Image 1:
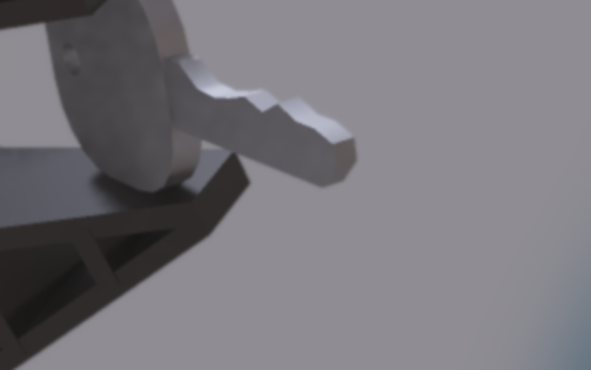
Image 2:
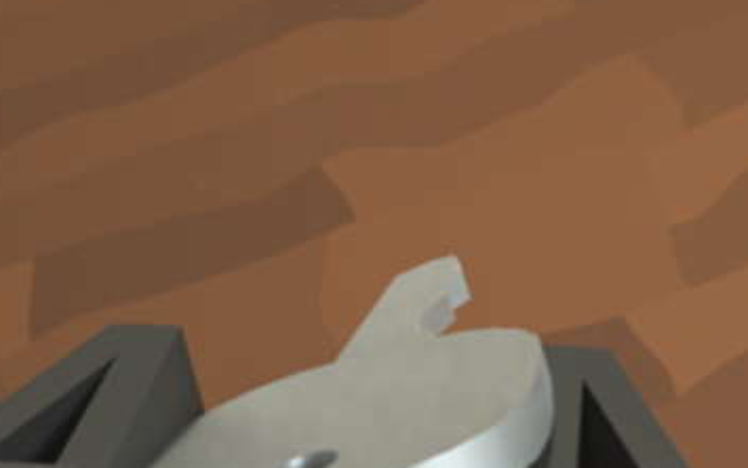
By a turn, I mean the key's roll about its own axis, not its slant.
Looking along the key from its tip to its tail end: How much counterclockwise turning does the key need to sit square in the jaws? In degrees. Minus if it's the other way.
18.0
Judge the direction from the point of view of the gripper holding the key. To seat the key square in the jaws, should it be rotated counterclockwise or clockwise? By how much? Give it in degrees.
18.0 degrees clockwise
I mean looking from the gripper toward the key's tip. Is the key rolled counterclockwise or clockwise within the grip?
counterclockwise
